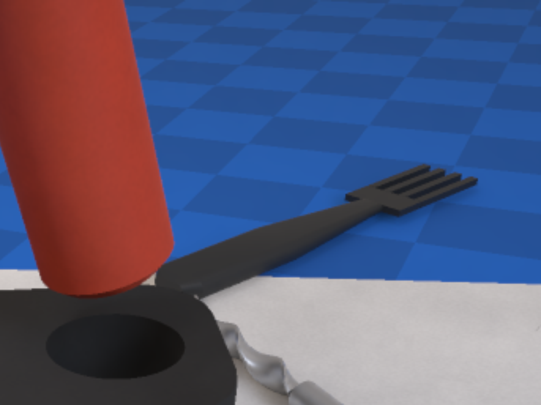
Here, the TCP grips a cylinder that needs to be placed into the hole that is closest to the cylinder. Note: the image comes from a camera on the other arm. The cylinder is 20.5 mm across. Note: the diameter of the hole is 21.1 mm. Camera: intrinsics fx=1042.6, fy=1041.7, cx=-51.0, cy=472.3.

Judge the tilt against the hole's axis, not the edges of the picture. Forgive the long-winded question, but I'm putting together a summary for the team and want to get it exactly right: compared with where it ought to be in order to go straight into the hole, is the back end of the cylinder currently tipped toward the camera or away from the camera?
Toward
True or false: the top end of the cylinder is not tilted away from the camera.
True
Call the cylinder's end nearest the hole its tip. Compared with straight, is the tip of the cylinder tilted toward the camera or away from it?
The tip is tilted 6° away from the camera.
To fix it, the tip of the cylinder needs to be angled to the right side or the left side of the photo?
It needs to be angled to the left side.
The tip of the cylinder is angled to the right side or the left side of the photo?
It is angled to the right side.
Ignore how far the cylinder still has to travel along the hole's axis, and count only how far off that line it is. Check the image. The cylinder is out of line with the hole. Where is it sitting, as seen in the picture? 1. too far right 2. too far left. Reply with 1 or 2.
2
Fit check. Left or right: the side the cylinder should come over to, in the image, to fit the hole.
Right
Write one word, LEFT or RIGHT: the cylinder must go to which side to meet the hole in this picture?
RIGHT
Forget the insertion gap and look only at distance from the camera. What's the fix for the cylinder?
Move it toward the camera.
